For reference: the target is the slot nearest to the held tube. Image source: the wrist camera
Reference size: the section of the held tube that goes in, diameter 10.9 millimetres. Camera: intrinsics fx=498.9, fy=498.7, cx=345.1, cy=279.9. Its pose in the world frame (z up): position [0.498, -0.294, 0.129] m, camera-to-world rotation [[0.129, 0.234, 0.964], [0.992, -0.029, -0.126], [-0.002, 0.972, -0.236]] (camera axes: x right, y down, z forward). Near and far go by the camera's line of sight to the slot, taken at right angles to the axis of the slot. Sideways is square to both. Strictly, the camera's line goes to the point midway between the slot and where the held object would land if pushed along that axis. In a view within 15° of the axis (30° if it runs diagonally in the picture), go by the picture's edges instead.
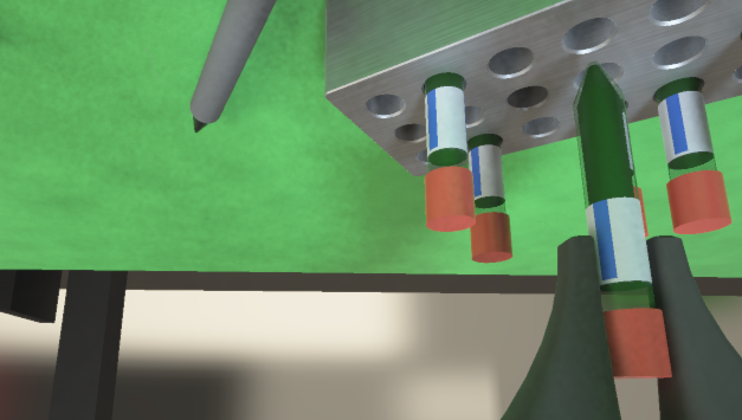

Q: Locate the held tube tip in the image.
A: (593, 64)

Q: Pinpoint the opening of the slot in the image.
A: (589, 36)

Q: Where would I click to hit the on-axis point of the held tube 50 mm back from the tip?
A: (619, 260)

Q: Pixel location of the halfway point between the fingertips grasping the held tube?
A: (617, 239)

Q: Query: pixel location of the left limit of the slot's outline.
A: (564, 44)

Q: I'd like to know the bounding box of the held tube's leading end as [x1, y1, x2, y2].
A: [586, 61, 599, 68]

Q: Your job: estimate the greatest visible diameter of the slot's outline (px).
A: 54 px

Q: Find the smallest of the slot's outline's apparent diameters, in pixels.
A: 28 px

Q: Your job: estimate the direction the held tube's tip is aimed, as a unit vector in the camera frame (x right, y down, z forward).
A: [0.00, -0.97, 0.24]

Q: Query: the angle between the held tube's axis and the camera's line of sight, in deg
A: 57°

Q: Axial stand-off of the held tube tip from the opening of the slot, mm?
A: 8.1 mm

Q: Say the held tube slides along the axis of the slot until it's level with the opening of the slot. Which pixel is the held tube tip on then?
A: (589, 36)

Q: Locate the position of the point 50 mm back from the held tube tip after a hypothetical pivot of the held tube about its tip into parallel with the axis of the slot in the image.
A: (618, 260)

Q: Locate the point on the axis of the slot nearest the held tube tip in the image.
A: (592, 64)

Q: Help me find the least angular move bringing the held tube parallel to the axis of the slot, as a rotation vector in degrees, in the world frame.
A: [0, 0, 0]

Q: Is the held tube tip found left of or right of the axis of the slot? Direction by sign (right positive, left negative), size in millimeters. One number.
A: 0.0

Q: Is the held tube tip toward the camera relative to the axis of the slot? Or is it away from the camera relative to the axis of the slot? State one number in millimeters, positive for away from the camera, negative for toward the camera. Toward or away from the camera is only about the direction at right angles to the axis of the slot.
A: -0.1

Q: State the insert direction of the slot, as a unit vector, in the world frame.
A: [0.00, 0.00, -1.00]

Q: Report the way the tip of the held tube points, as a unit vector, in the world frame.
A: [0.00, 0.00, -1.00]

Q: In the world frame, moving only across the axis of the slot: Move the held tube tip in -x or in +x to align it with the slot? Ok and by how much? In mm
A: +x, 0.1 mm
